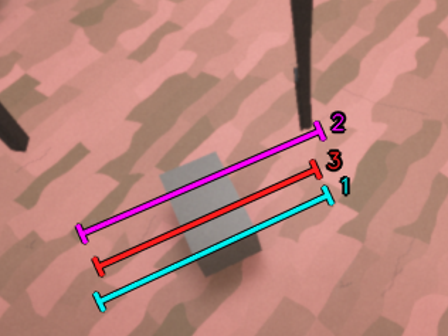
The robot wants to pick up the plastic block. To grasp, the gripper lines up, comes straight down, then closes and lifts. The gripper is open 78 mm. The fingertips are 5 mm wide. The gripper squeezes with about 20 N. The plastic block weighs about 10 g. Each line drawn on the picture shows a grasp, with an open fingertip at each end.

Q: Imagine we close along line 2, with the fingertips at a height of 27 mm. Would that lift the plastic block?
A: No.
